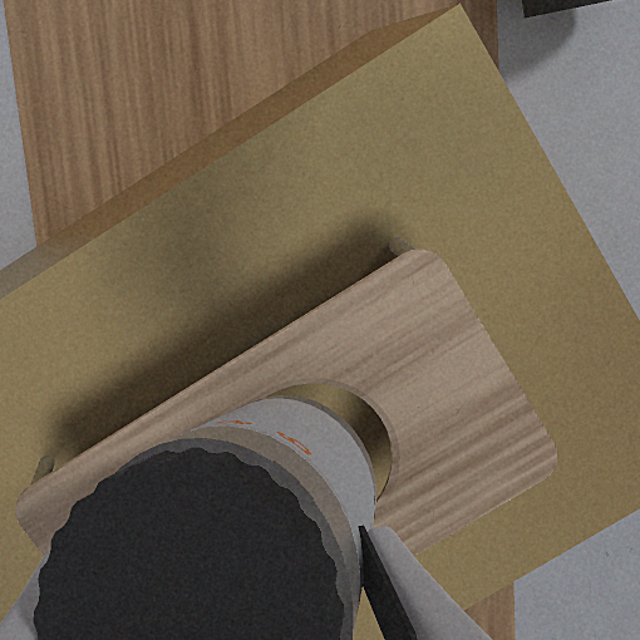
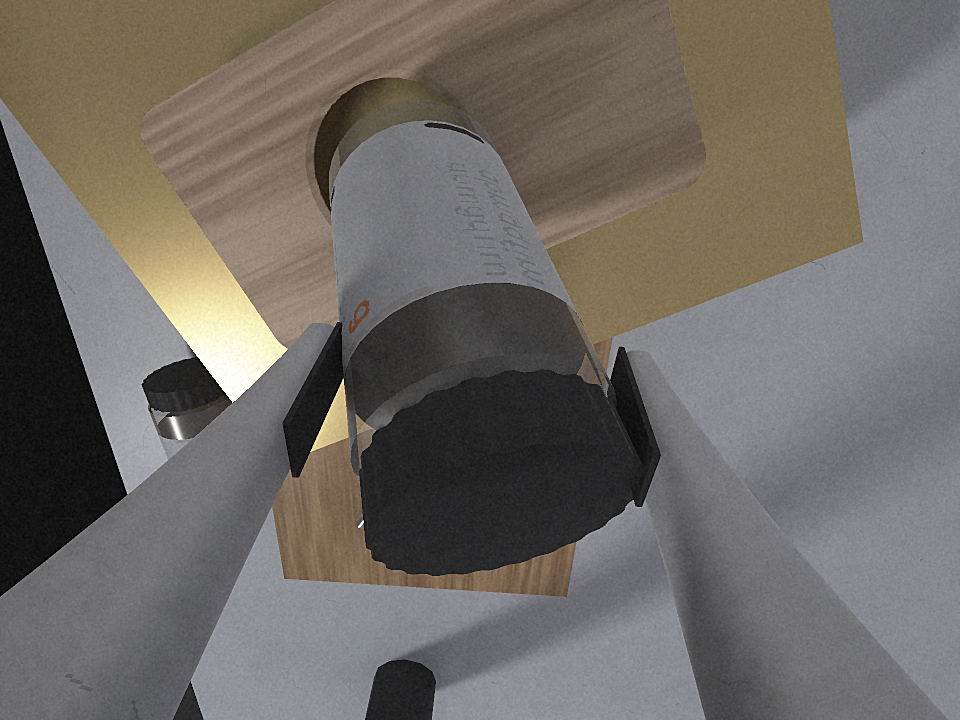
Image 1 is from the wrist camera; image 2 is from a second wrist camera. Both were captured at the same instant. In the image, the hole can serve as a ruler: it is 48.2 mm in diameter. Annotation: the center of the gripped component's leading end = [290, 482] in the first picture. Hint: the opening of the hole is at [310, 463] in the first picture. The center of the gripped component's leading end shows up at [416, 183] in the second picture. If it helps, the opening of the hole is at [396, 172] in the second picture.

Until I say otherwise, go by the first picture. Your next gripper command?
Tilt the gripped component's back end 11.5° right and 25.5° farther from the camera, pivoting on its leading end. Move the gripped component 7.0 mm right and 2.6 mm farther from the camera. Then slide it straight in.
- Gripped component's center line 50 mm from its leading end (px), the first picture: [250, 534]
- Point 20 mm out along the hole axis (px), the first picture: [325, 506]
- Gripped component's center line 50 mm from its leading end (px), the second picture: [452, 311]
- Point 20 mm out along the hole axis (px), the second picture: [381, 182]
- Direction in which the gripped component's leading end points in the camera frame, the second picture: [-0.23, -0.75, 0.63]
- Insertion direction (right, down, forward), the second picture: [0.04, -0.44, 0.90]
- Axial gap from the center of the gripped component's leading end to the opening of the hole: 10.0 mm
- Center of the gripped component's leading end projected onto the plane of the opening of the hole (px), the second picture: [421, 178]
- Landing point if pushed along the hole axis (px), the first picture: [285, 461]

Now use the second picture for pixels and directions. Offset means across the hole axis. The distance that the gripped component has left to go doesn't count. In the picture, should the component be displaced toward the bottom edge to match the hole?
No

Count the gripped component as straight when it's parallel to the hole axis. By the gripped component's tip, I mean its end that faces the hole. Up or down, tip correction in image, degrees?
Down 22.9°
